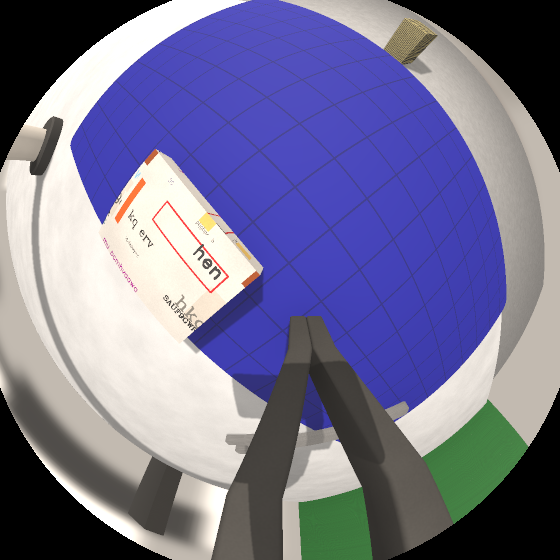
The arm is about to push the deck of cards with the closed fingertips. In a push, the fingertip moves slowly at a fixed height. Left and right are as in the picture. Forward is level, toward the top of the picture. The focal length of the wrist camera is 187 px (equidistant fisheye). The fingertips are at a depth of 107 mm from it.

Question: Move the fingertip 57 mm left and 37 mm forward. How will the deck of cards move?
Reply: It slides along with almost no turn.
